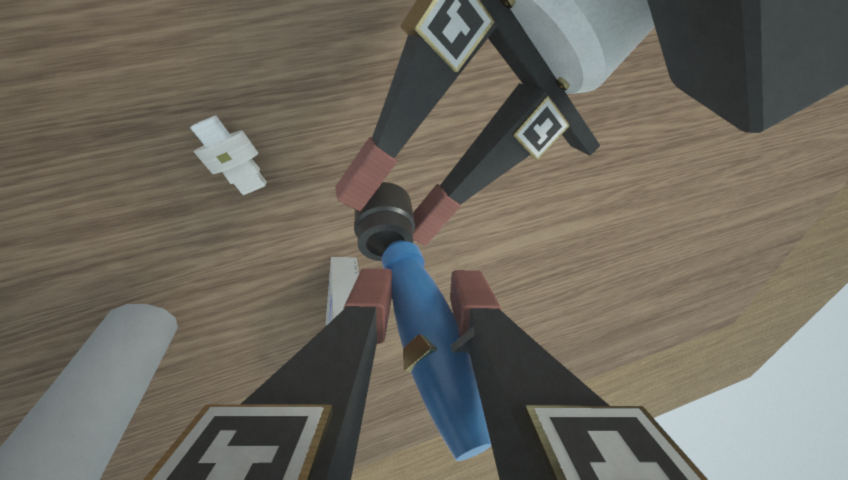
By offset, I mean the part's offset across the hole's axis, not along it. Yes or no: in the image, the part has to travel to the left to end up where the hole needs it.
Yes

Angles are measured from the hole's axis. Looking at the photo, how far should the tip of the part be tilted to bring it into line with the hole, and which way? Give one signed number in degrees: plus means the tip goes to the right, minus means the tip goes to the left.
10°

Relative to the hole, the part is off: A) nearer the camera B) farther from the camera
A

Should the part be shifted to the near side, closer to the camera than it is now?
No

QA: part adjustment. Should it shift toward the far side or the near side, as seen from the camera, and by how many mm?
Far side, 2 mm

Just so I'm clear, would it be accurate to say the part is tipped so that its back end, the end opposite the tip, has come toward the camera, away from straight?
Yes

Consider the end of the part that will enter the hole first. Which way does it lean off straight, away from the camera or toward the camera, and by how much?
Away from the camera, 5°

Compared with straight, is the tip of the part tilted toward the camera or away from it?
The tip is tilted 5° away from the camera.
